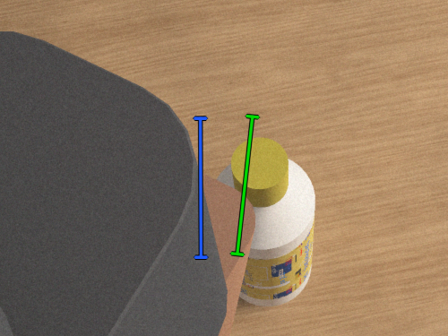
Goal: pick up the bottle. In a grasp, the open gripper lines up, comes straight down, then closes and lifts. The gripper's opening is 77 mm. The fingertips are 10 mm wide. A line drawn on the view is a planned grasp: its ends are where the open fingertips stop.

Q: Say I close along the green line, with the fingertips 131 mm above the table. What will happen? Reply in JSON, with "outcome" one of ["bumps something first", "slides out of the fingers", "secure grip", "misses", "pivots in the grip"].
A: {"outcome": "secure grip"}
